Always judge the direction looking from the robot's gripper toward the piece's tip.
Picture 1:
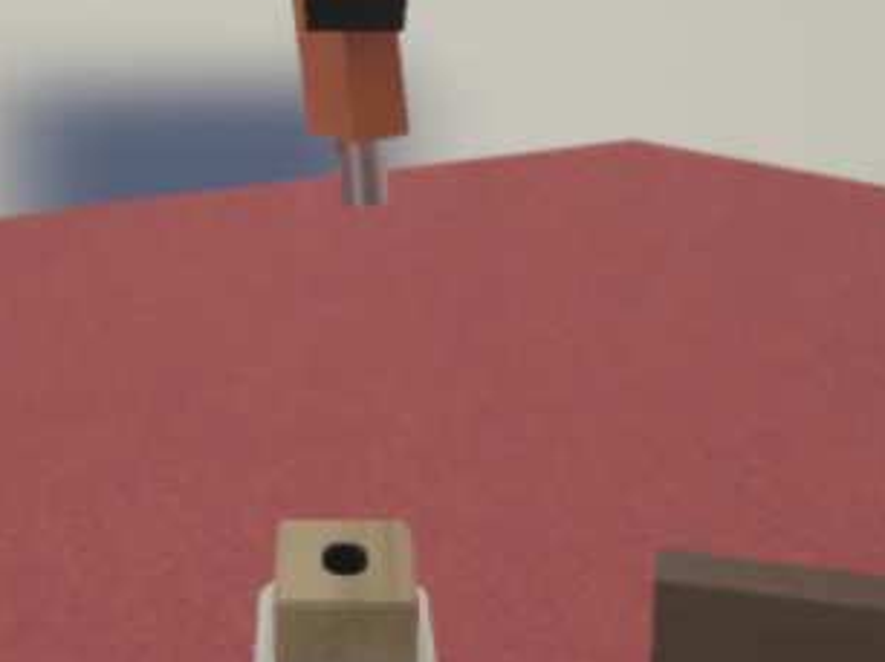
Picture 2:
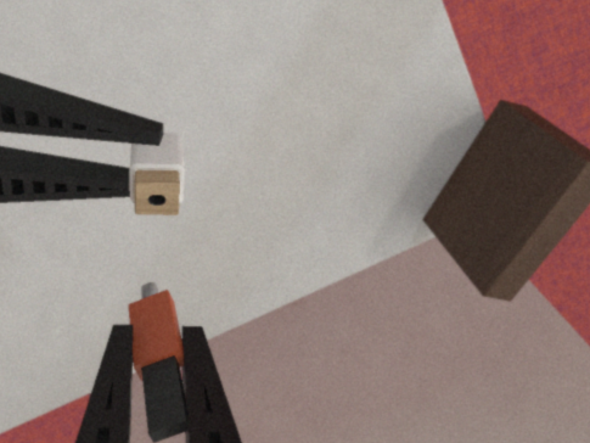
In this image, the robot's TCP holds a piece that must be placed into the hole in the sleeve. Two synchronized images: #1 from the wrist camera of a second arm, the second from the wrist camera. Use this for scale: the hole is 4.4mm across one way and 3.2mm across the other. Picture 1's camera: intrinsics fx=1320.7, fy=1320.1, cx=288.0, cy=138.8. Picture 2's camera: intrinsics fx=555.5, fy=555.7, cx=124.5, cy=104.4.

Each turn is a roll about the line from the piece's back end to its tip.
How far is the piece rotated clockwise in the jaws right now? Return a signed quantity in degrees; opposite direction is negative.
-23

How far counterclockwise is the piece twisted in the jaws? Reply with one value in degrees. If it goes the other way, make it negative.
+23
